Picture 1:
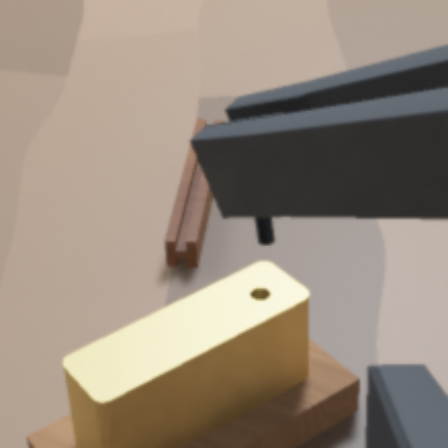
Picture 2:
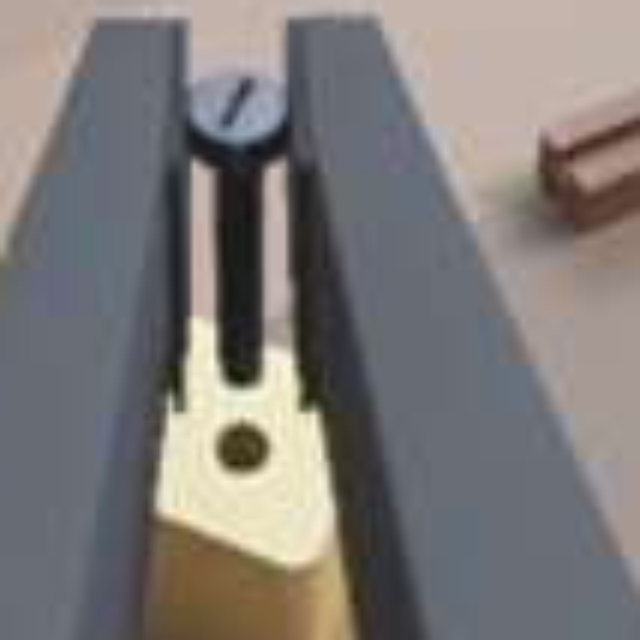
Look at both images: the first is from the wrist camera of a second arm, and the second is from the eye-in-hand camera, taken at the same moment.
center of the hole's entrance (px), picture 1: x=260, y=294
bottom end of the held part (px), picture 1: x=266, y=241
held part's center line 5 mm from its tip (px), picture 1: x=263, y=222
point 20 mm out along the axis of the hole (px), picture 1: x=258, y=222
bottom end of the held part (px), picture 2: x=241, y=371
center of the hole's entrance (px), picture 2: x=242, y=447
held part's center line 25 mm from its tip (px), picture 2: x=237, y=144
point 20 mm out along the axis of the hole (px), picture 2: x=240, y=315
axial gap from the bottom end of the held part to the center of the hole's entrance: 15 mm
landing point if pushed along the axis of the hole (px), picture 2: x=243, y=470
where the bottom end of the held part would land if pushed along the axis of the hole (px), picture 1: x=268, y=296

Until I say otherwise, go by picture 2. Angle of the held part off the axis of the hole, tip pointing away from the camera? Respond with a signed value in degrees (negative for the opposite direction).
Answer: -6.8
